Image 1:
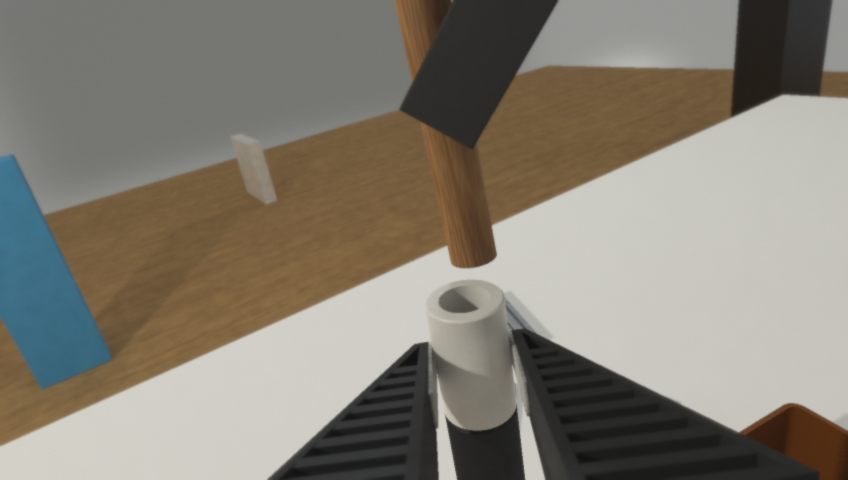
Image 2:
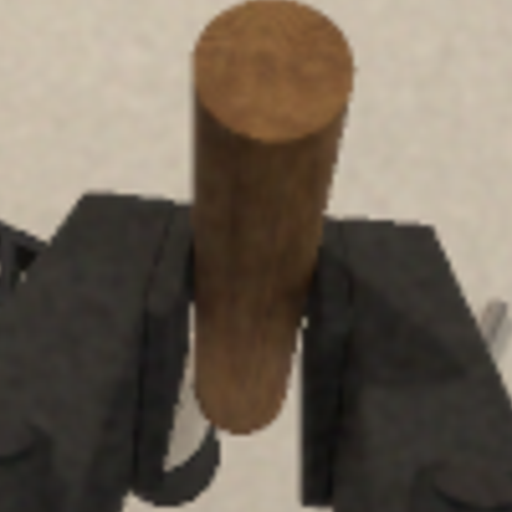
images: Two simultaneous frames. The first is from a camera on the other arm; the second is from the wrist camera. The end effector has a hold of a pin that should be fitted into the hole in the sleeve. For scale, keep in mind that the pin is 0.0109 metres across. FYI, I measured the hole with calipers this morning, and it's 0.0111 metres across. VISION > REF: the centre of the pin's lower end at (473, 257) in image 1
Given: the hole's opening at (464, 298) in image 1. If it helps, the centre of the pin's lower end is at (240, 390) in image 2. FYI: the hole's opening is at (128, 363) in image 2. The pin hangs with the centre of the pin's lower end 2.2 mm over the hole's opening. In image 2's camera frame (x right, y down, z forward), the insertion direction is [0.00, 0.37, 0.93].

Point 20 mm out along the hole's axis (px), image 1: (451, 212)
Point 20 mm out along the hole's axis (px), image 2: (108, 319)
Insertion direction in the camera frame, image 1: [0.16, 0.90, 0.41]
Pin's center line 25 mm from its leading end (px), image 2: (247, 323)
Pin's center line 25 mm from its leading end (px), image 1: (453, 154)
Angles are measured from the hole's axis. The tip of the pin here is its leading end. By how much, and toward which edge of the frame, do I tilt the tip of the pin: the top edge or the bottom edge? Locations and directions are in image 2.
3° toward the top edge
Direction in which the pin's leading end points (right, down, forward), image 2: [-0.06, 0.42, 0.91]
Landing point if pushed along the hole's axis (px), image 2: (241, 394)
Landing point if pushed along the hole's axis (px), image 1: (474, 266)
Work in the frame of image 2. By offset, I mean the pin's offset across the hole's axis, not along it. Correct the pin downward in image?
No
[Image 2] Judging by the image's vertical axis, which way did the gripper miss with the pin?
Down
